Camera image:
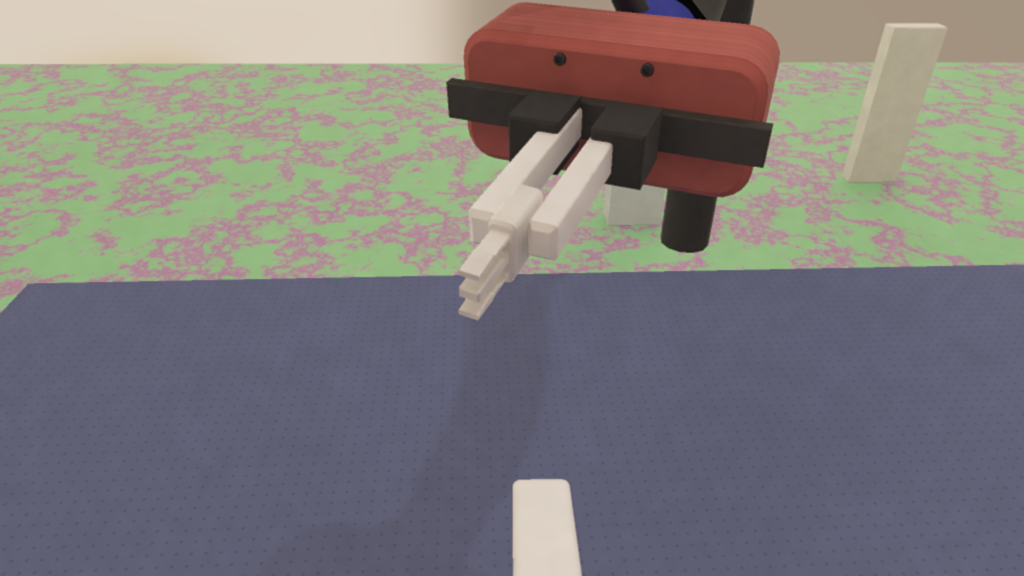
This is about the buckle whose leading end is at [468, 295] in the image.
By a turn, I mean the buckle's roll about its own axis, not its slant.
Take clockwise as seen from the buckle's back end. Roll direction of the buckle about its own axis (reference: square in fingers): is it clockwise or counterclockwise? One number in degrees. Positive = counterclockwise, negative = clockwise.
5
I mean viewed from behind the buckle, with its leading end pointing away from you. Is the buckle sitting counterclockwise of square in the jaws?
Yes
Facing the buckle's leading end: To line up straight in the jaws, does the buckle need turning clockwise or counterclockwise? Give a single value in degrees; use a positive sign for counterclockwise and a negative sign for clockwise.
5
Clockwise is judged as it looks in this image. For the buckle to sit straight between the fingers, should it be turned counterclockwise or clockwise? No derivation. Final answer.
Counterclockwise
